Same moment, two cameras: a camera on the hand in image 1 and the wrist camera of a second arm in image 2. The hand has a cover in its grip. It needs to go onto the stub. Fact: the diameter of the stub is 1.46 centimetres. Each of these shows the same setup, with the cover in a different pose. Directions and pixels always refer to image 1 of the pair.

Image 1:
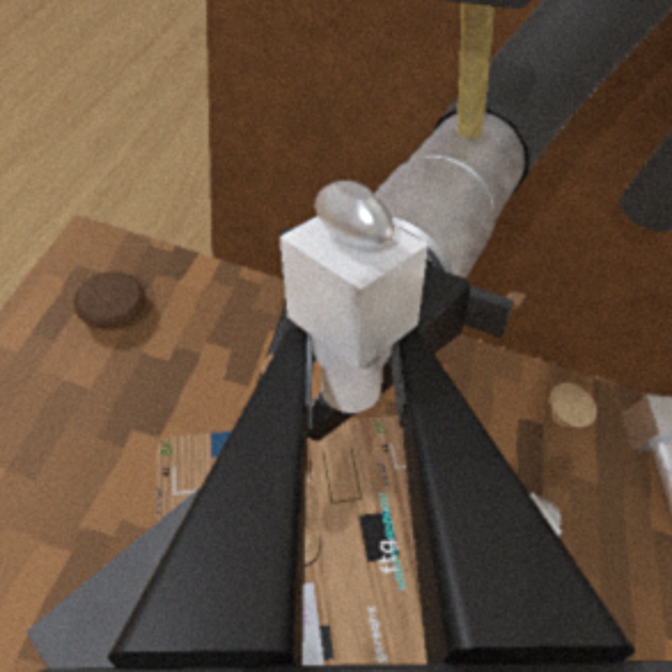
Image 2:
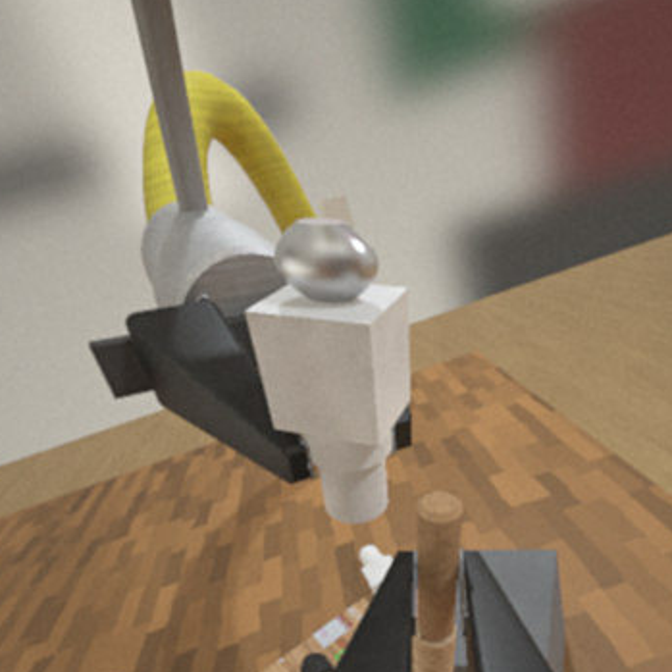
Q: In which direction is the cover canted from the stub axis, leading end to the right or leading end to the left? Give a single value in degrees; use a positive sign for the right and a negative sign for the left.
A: 0
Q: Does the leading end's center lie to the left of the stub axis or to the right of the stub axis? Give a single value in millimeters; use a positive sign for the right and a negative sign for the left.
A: 22
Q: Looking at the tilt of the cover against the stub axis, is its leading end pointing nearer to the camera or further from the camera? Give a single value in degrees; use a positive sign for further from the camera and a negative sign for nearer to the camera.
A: 0
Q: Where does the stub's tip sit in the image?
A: (282, 363)
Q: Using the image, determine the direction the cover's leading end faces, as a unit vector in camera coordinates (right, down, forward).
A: [0.02, 0.74, 0.68]
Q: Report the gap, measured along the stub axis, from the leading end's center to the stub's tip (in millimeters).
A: 1 mm

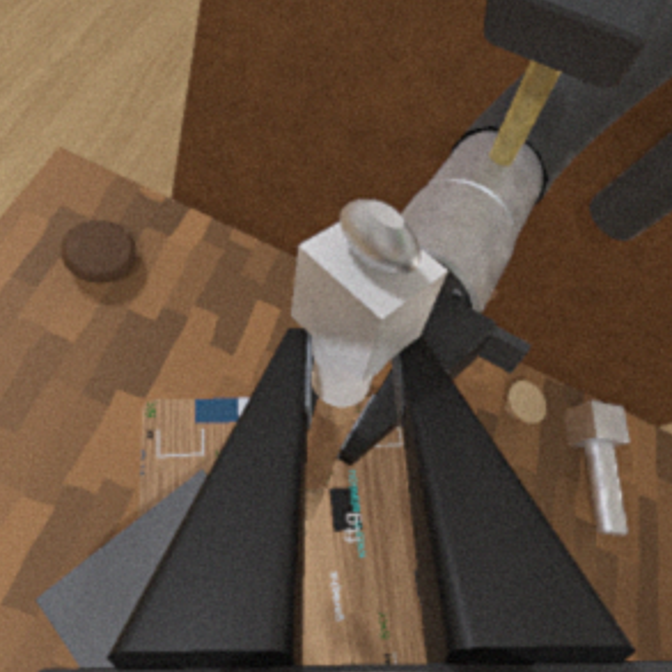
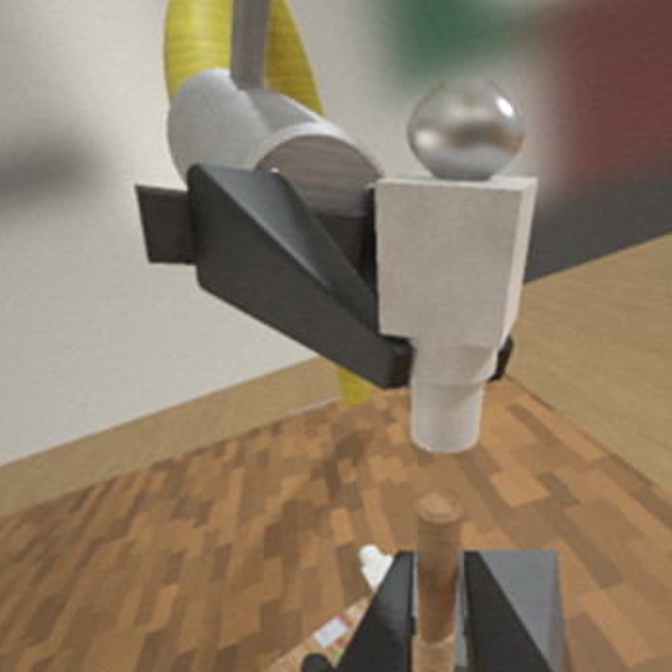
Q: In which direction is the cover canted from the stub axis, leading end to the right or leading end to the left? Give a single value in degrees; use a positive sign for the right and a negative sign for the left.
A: 2
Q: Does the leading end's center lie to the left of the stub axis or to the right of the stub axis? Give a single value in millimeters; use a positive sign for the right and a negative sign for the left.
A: -2
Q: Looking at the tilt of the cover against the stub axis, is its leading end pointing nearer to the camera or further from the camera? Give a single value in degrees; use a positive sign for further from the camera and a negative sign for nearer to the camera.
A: 2
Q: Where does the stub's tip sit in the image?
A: (338, 402)
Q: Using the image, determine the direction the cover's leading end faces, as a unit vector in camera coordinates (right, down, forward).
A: [-0.12, 0.62, 0.77]
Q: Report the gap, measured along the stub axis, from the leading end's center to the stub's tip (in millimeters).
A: 21 mm

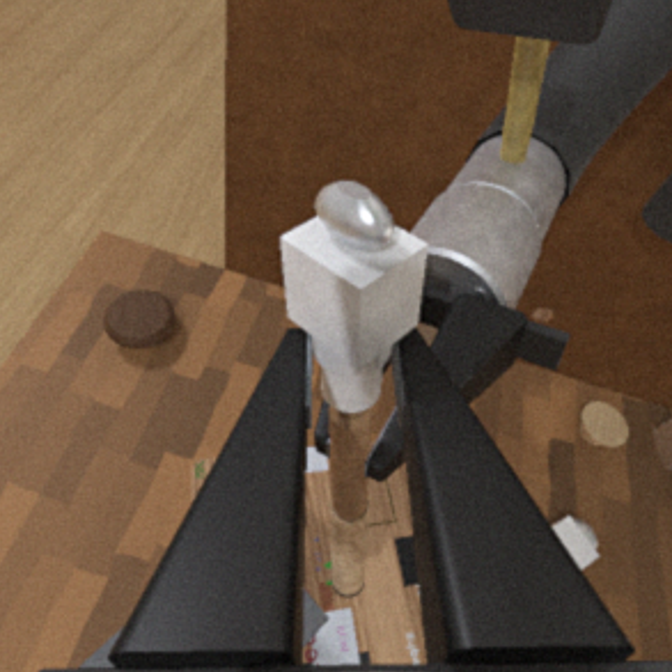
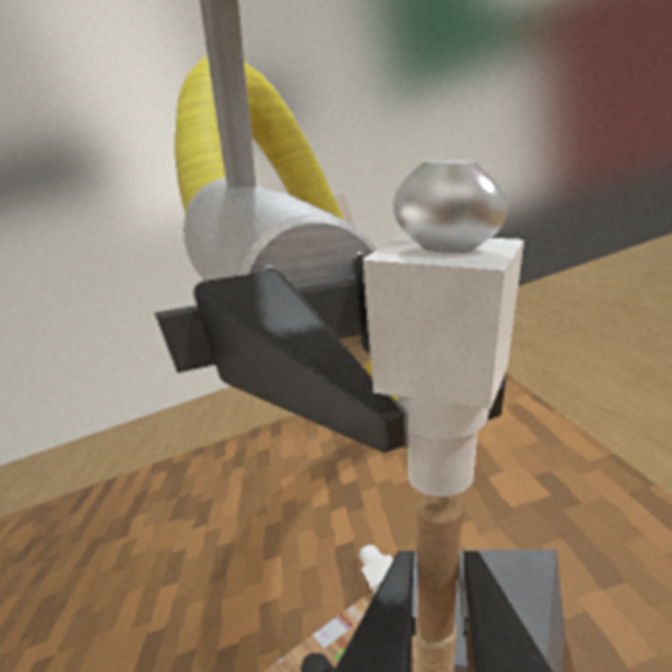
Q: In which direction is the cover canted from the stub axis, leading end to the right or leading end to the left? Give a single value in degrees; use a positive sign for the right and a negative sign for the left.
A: 0
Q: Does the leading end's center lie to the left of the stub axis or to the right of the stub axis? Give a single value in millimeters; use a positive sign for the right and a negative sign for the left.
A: 0
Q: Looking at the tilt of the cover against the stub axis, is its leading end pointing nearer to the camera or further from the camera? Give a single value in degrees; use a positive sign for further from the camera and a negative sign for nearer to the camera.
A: 0
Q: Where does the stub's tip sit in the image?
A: (350, 407)
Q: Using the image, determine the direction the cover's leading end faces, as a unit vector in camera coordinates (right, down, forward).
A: [0.02, 0.74, 0.68]
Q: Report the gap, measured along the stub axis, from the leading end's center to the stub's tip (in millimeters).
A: 10 mm

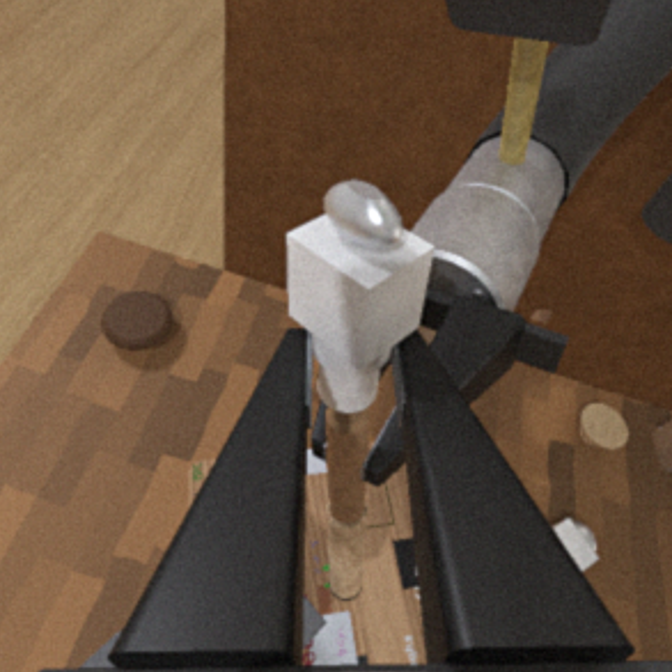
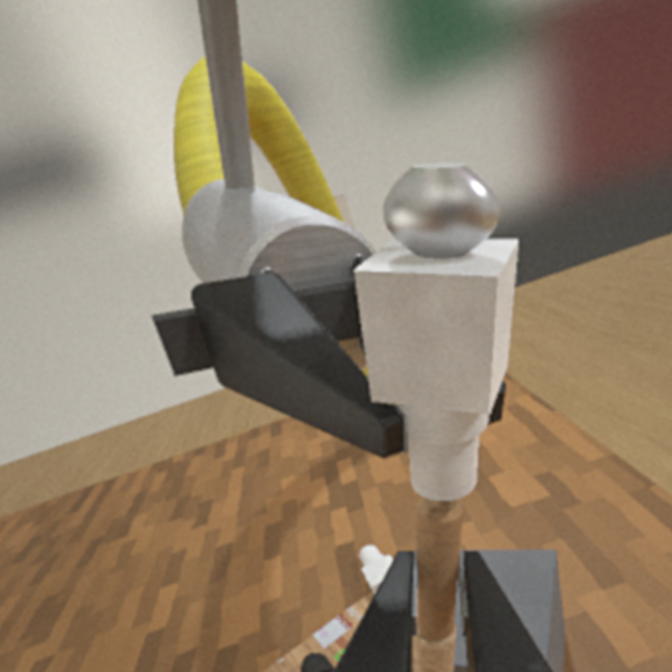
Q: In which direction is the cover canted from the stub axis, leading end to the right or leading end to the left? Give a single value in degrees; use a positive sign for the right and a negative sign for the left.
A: -3
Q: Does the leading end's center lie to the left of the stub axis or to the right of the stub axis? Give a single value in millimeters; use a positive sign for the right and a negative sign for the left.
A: 0
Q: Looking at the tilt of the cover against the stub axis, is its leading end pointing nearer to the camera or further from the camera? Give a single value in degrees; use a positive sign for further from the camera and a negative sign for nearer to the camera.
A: 0
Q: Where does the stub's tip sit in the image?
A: (347, 411)
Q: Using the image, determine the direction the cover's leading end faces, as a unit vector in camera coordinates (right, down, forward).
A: [-0.03, 0.74, 0.68]
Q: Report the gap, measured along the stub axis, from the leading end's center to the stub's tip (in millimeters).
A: 10 mm

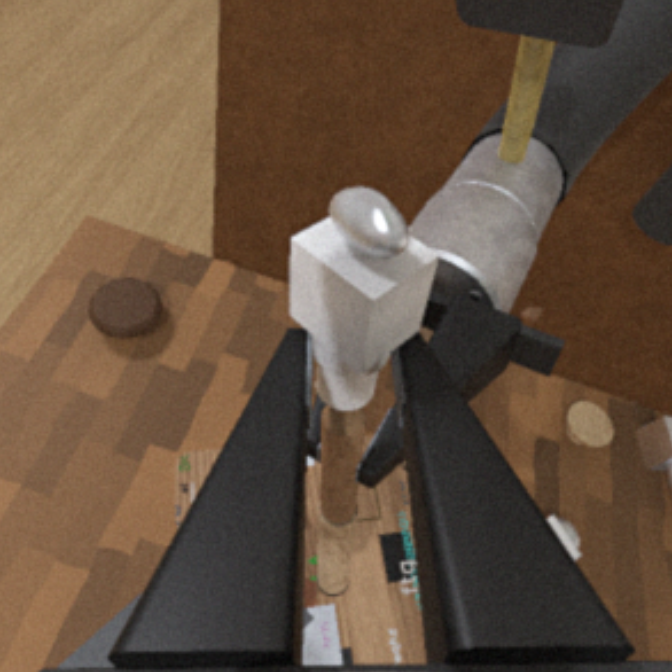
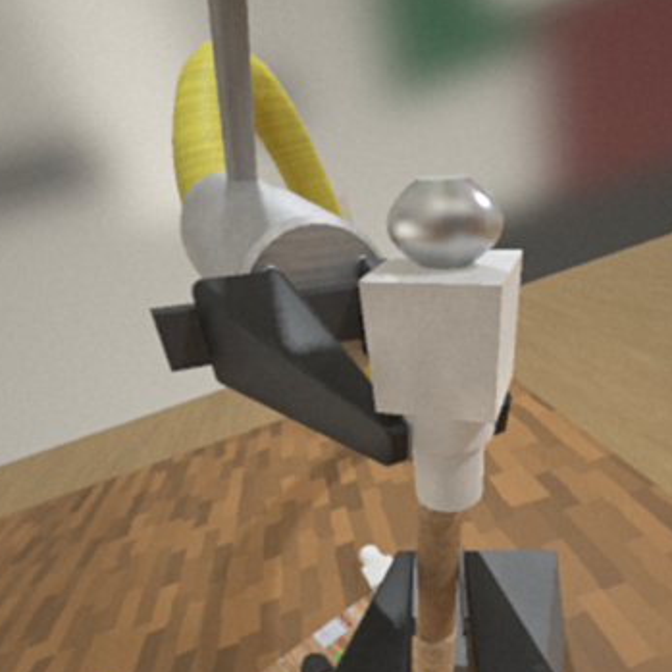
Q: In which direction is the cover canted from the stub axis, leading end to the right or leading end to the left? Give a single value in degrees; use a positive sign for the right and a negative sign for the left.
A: -3
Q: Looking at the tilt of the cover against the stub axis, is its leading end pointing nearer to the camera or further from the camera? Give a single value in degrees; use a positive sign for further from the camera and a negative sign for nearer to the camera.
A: 2
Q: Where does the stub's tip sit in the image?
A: (344, 413)
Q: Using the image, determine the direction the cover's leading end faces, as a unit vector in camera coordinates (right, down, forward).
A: [-0.06, 0.70, 0.72]
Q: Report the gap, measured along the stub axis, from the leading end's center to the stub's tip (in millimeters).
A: 8 mm

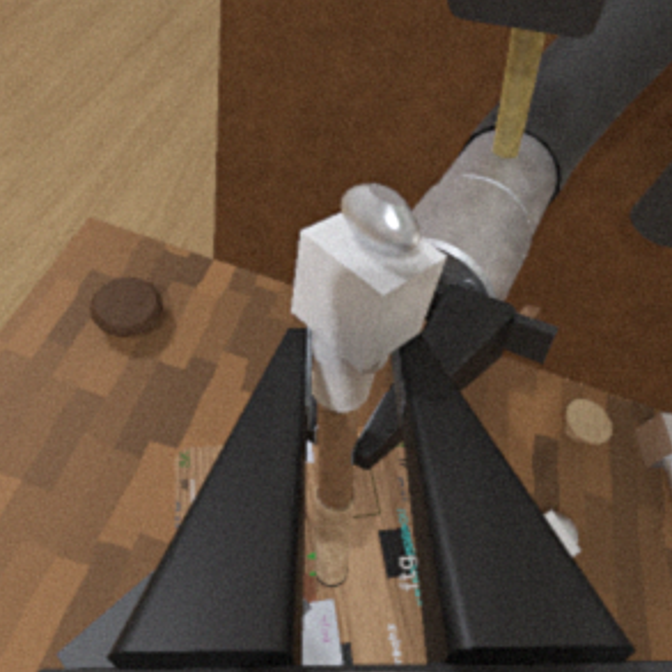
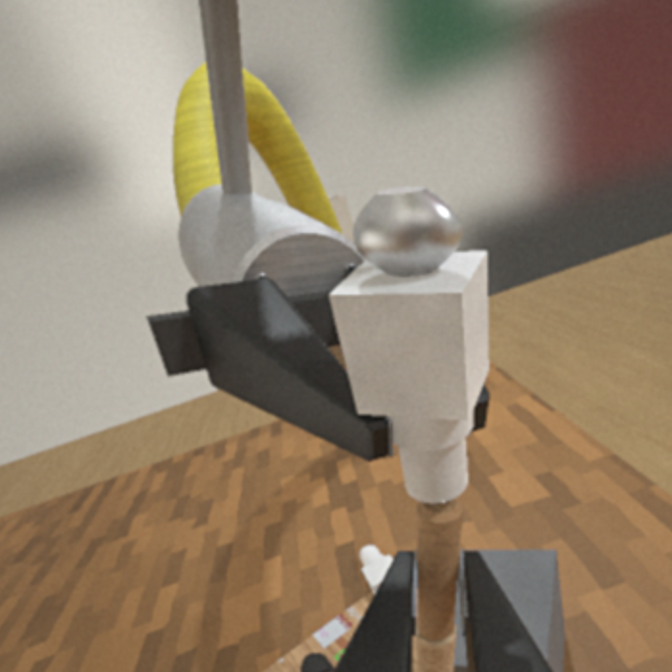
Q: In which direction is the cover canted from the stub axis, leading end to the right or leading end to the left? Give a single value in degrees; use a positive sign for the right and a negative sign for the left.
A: -7
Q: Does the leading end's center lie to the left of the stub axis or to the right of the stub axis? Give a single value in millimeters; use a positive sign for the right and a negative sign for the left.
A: 0
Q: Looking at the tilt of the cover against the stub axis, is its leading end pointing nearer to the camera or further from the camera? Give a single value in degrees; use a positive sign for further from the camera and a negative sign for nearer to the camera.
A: 1
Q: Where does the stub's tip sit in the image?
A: (339, 393)
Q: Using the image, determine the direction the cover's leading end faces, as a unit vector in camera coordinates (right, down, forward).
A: [-0.13, 0.71, 0.69]
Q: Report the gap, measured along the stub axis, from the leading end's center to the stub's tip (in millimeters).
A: 6 mm
